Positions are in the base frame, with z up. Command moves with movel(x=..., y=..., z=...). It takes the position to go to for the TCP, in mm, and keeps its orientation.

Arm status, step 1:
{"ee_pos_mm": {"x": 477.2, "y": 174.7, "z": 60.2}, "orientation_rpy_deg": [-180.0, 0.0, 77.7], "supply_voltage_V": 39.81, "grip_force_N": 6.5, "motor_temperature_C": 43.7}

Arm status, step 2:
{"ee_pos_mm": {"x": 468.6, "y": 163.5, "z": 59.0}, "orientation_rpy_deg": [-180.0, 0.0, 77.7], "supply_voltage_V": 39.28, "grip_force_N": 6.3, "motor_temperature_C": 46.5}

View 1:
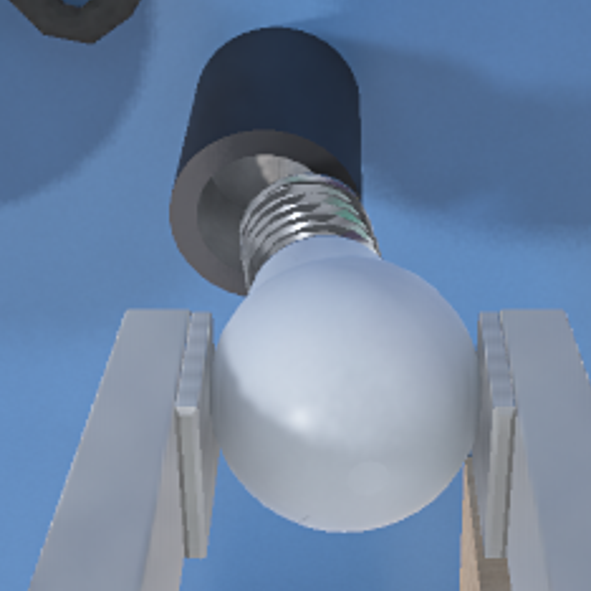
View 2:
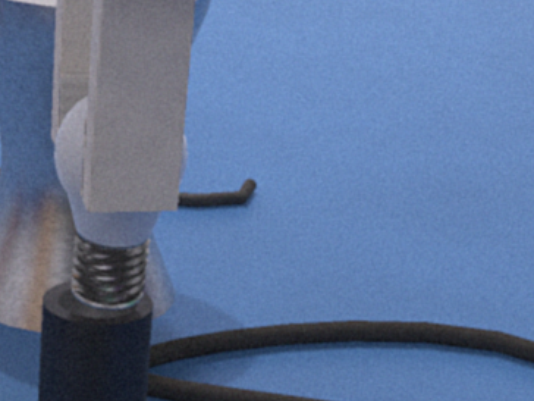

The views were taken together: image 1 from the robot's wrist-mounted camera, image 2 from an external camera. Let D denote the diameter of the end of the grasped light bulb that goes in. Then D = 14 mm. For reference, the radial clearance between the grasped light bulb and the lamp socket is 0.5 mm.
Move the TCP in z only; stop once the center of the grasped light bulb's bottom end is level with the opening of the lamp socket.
movel(x=468.6, y=163.5, z=55.2)
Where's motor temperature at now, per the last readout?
46.5 C
